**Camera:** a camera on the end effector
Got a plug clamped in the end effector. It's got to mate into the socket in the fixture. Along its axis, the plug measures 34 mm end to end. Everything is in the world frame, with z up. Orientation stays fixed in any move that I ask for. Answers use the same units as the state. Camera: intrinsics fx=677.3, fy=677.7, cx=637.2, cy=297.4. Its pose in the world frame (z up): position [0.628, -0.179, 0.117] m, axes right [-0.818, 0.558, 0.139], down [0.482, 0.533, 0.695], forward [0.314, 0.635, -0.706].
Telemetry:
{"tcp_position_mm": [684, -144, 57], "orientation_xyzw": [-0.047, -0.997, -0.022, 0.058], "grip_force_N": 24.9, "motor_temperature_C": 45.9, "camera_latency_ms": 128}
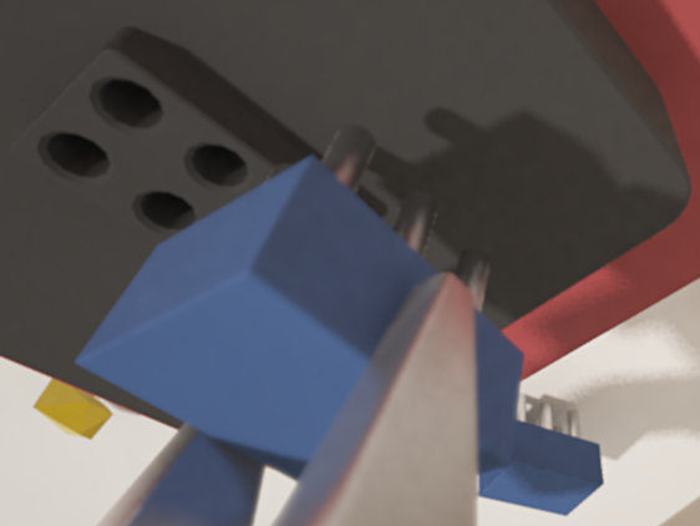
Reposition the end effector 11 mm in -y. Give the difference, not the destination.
[0, -11, 0]
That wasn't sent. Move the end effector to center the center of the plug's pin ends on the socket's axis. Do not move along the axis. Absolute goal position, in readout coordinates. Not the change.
[704, -162, 57]
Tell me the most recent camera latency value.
128 ms
